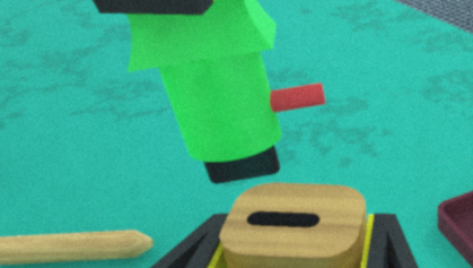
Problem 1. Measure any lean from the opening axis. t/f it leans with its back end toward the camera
false
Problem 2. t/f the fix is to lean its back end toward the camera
true
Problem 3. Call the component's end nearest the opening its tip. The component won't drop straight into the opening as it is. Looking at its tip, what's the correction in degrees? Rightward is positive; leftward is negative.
-4°
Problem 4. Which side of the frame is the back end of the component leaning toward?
Left
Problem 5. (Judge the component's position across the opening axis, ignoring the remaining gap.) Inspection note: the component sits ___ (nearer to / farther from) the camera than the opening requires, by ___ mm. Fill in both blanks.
Nearer to, 1.9 mm
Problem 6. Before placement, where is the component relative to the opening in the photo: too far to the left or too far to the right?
It's too far to the left.
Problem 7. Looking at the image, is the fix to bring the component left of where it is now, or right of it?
The fix is to bring it right.
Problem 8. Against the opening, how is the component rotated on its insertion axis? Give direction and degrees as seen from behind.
Anticlockwise 13°
